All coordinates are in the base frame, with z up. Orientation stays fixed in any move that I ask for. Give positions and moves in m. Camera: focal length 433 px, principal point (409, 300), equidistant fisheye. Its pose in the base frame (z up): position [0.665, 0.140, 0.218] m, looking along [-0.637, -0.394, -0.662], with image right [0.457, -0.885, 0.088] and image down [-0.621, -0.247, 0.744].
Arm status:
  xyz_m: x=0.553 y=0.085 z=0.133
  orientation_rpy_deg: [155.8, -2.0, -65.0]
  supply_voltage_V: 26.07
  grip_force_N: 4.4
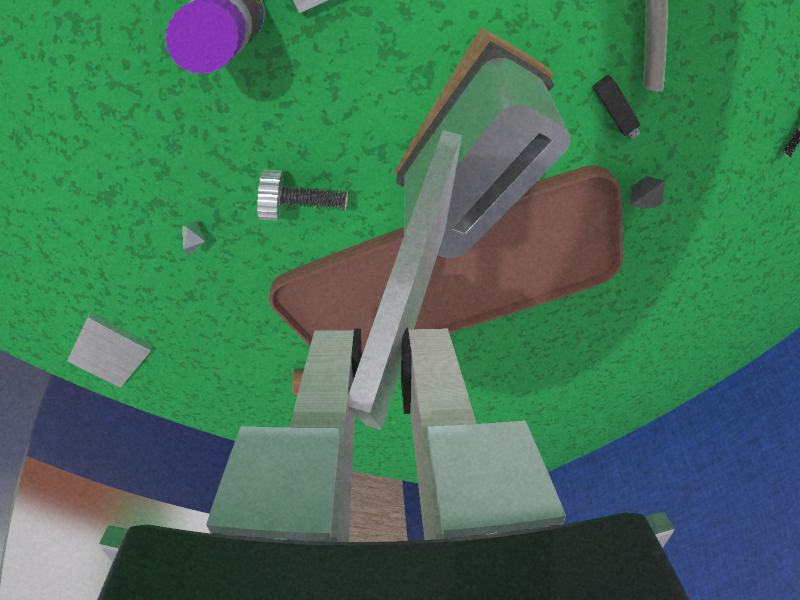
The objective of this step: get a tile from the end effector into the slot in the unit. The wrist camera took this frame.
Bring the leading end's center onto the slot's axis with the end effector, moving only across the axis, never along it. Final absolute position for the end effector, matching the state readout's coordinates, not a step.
x=0.558 y=0.059 z=0.134

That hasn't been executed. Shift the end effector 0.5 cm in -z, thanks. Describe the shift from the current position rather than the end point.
x=0.000 y=0.000 z=-0.005
